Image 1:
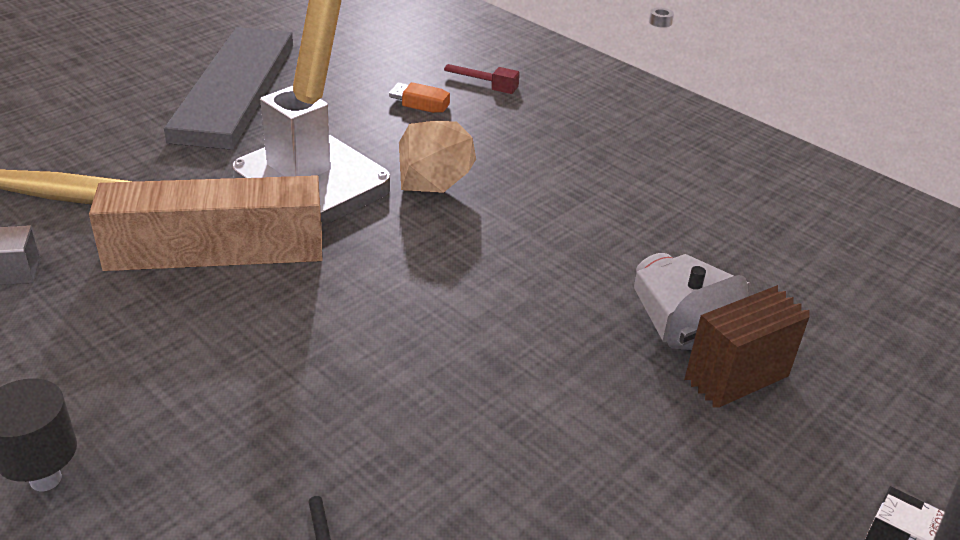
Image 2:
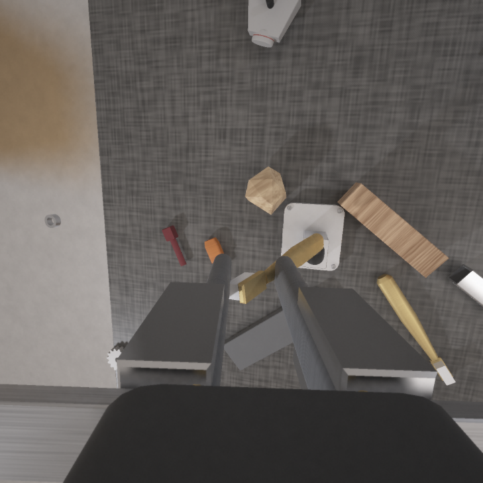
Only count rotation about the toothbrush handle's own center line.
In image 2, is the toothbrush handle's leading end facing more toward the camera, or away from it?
Away
